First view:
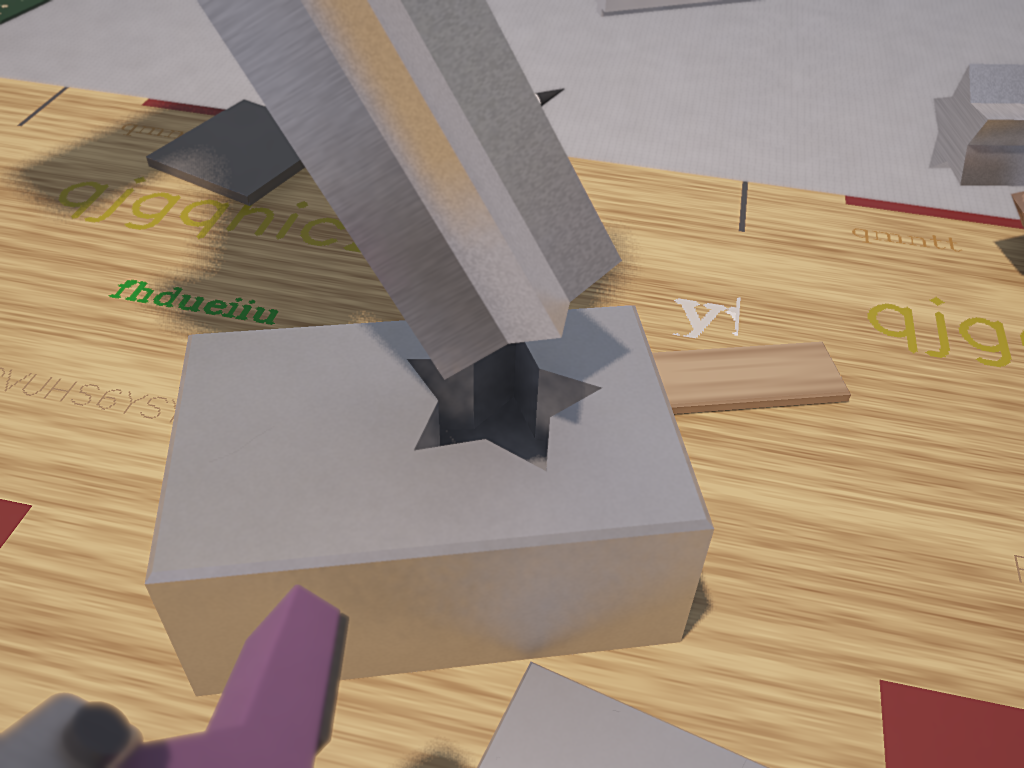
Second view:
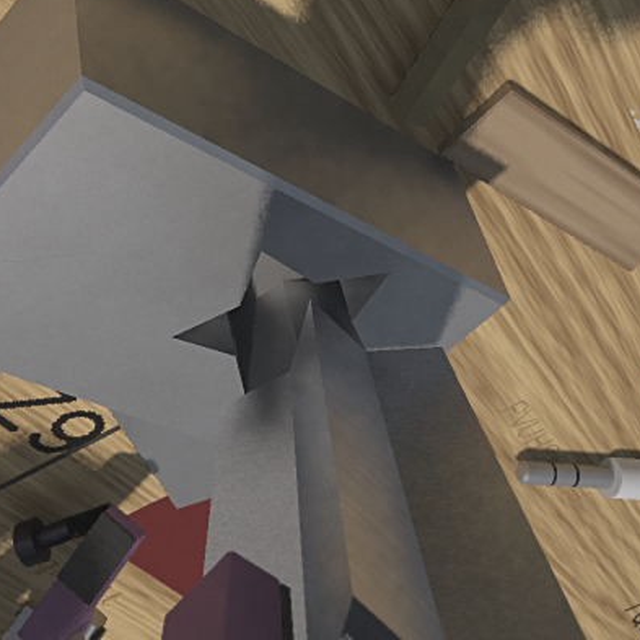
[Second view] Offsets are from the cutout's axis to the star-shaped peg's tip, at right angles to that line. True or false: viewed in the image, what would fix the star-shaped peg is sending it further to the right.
False
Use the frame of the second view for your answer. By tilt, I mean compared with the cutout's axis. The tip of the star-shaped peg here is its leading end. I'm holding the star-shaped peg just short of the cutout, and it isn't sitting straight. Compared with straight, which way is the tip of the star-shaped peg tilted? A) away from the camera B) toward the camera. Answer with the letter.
A
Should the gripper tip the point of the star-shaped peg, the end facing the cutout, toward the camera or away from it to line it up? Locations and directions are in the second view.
Toward the camera
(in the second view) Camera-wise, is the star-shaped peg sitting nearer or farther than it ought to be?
farther
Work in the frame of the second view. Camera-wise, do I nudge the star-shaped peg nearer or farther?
nearer
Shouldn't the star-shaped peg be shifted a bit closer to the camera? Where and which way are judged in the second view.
Yes
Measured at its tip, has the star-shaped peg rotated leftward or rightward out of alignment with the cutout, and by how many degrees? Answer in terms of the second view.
Rightward, 2°
